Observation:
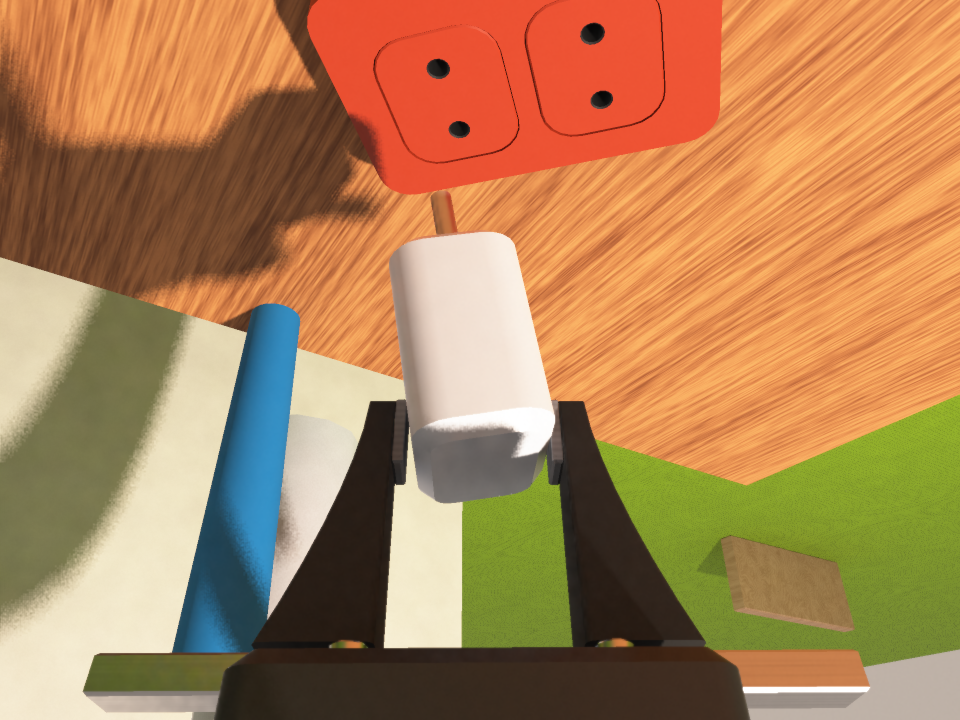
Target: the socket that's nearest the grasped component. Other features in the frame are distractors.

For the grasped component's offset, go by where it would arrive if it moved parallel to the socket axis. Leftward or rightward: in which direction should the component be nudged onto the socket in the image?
Rightward
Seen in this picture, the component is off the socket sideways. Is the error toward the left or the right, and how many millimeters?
Toward the left, 1.1 mm
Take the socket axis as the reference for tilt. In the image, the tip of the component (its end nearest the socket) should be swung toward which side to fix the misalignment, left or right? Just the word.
right
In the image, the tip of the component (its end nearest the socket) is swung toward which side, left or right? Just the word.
left
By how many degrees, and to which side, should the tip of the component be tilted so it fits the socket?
9° to the right
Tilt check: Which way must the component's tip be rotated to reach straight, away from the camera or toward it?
The tip must be rotated 3° away from the camera.
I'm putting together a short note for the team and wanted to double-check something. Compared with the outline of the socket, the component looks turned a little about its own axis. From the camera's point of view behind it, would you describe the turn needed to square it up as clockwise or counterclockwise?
Counterclockwise
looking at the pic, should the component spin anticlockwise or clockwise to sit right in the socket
anticlockwise
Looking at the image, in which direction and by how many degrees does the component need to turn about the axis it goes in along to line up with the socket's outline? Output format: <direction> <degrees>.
counterclockwise 15
